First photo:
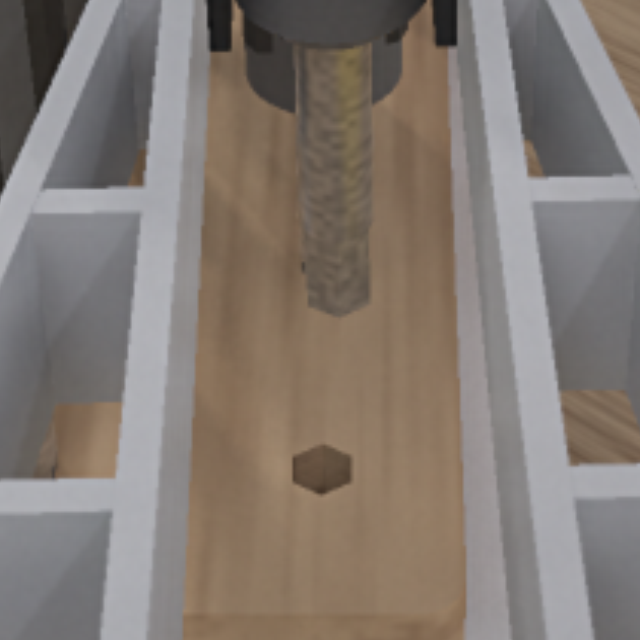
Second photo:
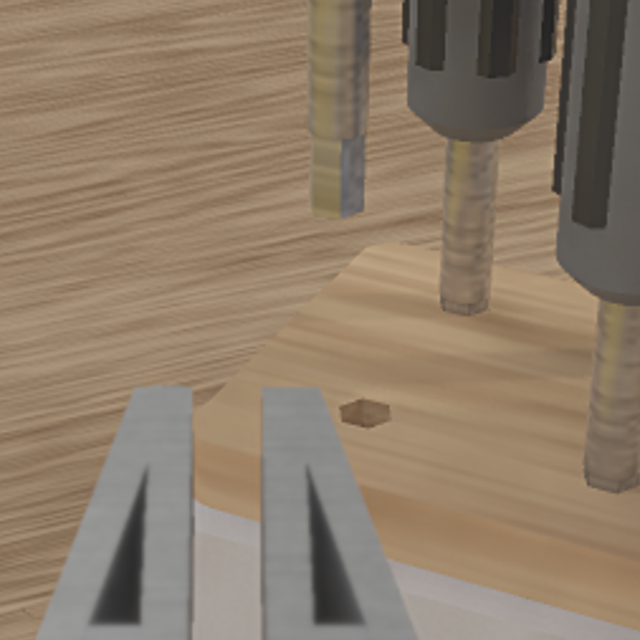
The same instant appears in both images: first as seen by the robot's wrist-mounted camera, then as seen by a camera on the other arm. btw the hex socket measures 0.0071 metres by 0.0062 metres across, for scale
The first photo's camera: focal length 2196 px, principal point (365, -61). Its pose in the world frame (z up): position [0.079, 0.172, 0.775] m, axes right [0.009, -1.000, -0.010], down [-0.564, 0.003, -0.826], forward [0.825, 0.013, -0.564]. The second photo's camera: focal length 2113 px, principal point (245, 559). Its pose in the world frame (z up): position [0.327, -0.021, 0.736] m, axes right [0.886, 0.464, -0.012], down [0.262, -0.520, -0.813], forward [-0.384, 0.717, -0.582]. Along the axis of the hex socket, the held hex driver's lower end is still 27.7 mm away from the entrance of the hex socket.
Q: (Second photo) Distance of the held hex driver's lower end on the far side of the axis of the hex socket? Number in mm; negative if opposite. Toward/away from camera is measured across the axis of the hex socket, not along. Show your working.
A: The second photo: leading end at (336, 208), hex socket at (365, 413)
The first photo: leading end at (338, 295), hex socket at (322, 469)
Let g be the gap along the axis, d the offset away from the second photo's camera, and s the offset to the right in the second photo
s ≈ -3.9 mm
In the second photo it looks 23.2 mm out along the axis: 0.85 g + 0.52 d = 23.2
In the first photo it looks 2.1 mm across the axis (right is positive): -0.93 d - 0.38 s = 2.1
Solving: g = 27.7 mm, d = -0.7 mm
So: -0.7
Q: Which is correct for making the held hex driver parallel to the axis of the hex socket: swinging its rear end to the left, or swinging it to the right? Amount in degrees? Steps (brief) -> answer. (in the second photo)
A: Leading end at (336, 208)
20 mm back along its center line: (338, 41)
If it were straight, that would be at (338, 41)
The difference has a component of 0.0 px to the left
At about 9.22 px/mm, that's 0.0 / 9.22 = 0.0 mm
Its rear end leans asin(0.0 / 20) = 0° that way
So: 0 degrees
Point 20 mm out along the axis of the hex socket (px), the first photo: (318, 329)
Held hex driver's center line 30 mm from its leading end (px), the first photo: (332, 45)
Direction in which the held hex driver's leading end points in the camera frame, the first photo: [0.01, 0.83, 0.56]
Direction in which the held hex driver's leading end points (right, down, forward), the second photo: [0.01, 0.81, 0.58]
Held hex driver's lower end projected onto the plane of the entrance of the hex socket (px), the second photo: (333, 415)
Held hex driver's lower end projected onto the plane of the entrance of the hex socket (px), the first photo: (343, 493)
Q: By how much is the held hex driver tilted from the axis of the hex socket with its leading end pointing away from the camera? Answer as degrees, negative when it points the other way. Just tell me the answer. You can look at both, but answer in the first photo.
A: 0
